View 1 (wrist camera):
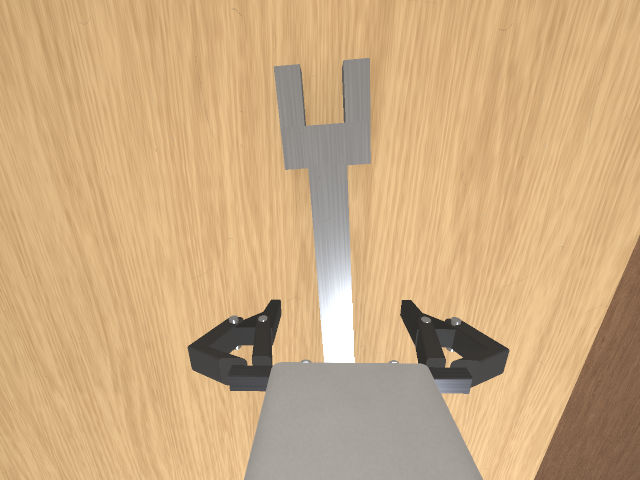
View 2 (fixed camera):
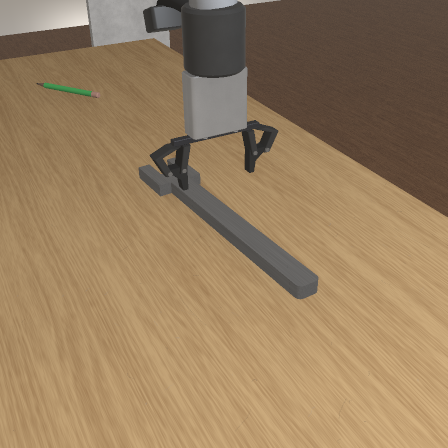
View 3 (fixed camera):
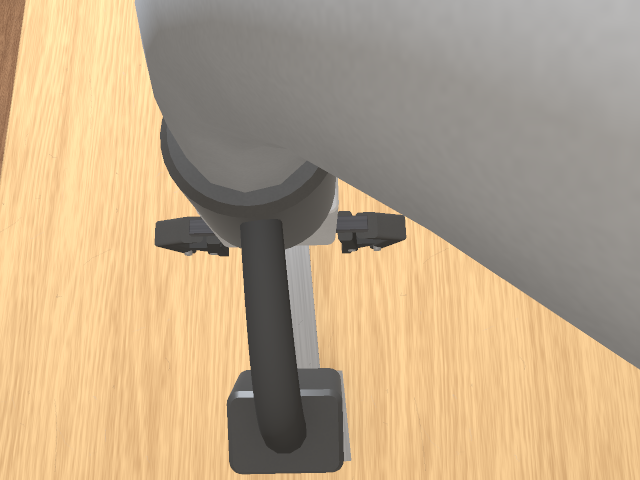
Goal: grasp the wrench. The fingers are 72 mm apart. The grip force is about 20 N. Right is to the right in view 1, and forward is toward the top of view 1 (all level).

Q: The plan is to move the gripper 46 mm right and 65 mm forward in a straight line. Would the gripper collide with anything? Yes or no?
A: No
